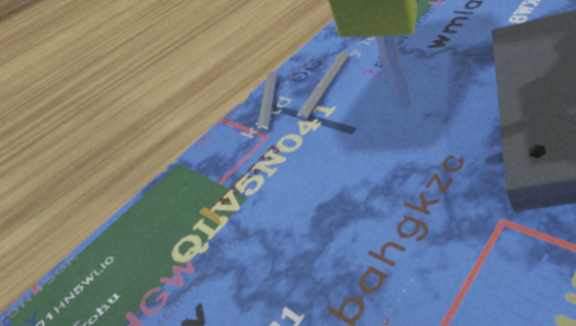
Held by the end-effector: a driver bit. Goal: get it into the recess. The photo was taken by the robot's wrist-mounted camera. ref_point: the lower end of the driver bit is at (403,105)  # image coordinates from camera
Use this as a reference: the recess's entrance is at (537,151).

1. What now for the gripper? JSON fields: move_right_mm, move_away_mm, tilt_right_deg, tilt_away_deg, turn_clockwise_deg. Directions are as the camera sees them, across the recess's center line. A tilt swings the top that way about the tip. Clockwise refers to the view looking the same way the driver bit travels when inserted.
{"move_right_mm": 25.3, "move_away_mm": -9.8, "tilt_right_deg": -8, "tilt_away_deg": 2, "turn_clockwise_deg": 0}

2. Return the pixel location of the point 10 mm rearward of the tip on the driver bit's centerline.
(394,70)

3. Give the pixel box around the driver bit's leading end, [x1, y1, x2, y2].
[395, 99, 411, 110]

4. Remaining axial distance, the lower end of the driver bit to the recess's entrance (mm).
19 mm

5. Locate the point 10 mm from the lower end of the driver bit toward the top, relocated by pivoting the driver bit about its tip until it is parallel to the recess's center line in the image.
(387,71)

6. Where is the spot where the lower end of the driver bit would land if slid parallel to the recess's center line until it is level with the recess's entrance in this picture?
(428,158)

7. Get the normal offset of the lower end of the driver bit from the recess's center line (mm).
27 mm
